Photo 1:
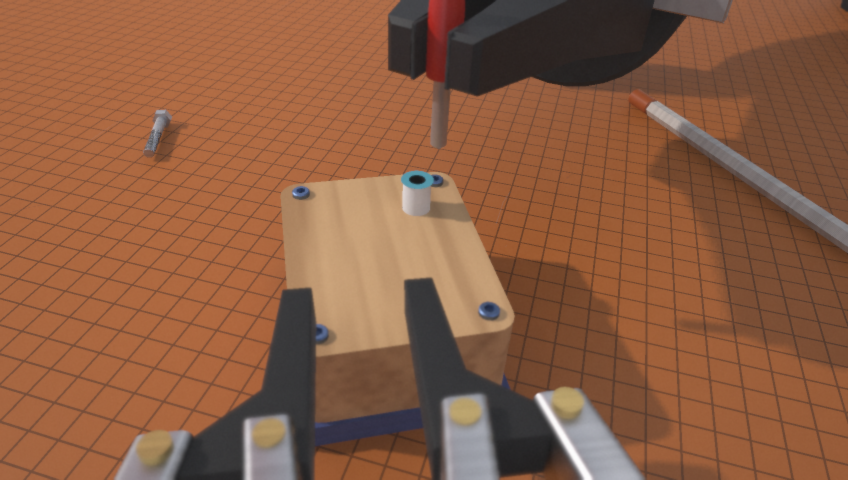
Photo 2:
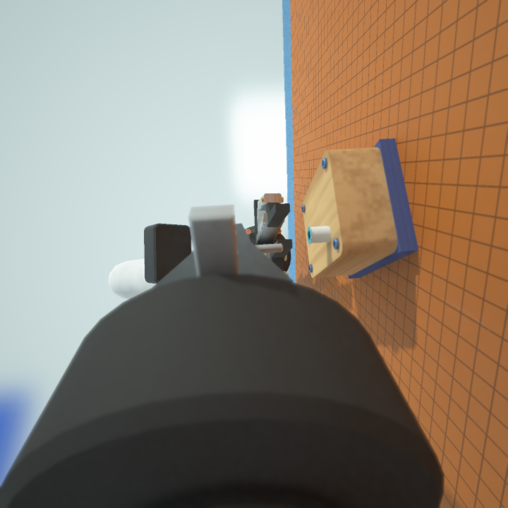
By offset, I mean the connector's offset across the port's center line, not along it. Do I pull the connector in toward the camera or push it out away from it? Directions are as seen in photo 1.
Push it out away from the camera, 3.0 mm.

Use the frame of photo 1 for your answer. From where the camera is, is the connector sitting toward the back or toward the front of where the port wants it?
front

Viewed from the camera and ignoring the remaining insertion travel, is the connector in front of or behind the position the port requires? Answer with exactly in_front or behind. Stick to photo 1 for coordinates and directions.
in_front

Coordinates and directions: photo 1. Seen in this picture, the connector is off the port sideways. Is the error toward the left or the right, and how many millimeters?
Toward the right, 4.8 mm

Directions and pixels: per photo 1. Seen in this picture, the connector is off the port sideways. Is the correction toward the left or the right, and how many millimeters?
Toward the left, 4.8 mm

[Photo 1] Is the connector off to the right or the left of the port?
It's off to the right.
